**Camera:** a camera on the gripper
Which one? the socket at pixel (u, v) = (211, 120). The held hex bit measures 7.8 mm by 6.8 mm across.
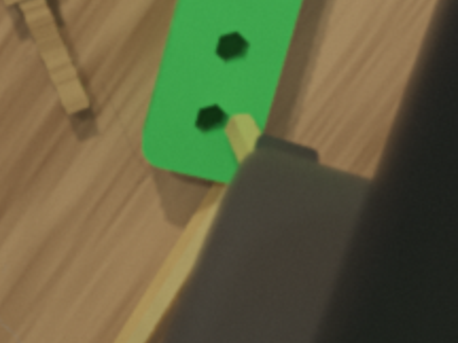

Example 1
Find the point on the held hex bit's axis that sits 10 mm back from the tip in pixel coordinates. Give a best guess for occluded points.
[248, 142]

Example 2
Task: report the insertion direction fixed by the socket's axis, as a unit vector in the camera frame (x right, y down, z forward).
[-0.12, -0.21, 0.97]

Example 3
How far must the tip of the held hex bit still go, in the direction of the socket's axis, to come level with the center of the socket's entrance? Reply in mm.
0.3 mm

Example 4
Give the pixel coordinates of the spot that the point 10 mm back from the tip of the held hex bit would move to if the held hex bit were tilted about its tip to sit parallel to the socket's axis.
[246, 140]

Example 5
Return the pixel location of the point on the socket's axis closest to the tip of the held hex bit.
[212, 121]

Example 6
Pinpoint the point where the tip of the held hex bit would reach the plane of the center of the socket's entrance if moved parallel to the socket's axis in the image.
[240, 127]

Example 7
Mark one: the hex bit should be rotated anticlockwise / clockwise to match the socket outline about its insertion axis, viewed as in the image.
anticlockwise

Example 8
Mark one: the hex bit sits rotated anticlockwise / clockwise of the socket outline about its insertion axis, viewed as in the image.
clockwise

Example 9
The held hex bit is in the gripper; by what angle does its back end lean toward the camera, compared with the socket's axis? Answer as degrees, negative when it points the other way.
-3

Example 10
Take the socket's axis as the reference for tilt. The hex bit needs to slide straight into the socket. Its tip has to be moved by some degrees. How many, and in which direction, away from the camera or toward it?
3 degrees, away from the camera.

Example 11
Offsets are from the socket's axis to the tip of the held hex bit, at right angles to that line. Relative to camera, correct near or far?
Near

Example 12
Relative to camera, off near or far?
Far
